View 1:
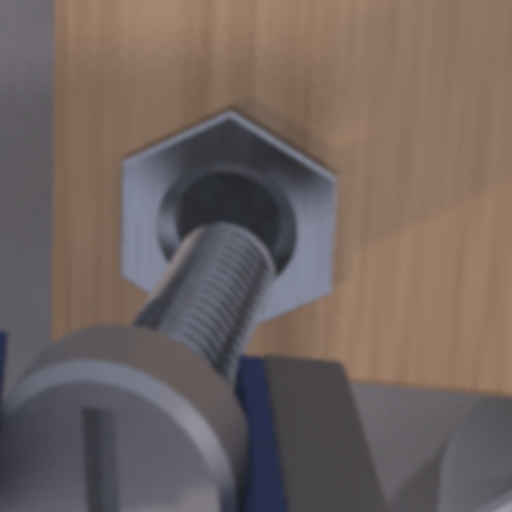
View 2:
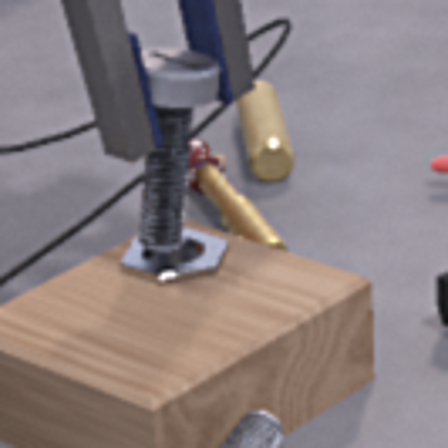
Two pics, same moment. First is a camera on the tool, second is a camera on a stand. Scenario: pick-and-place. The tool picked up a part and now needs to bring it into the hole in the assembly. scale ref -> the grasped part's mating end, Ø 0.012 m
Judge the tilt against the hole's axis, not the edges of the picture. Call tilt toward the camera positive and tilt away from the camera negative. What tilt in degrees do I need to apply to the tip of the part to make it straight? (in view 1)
+3°
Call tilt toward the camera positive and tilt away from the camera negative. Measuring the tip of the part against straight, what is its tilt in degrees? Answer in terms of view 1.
-3°
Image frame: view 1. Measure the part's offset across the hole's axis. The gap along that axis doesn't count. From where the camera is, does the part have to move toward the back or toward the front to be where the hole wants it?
front
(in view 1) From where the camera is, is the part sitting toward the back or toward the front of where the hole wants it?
back
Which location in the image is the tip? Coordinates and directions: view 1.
[226, 268]
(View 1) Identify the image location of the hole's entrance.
[226, 229]
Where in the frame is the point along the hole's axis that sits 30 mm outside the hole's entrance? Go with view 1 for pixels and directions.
[206, 371]
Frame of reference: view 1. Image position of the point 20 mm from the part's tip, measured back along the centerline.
[183, 347]
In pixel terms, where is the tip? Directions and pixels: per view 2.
[160, 243]
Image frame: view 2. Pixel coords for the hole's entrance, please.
[173, 251]
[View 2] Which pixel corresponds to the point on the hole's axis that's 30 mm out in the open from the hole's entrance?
[164, 140]
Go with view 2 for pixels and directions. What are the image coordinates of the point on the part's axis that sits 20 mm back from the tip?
[166, 168]
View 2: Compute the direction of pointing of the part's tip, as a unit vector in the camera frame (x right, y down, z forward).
[-0.07, 0.84, 0.55]
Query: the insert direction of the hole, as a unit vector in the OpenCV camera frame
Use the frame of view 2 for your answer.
[0.09, 0.79, 0.60]
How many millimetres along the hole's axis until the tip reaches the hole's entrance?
1.1 mm
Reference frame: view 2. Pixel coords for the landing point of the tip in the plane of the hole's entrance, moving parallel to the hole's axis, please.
[160, 247]
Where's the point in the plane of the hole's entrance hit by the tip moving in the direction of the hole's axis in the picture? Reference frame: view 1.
[227, 264]
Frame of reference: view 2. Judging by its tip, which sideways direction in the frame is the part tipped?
Left
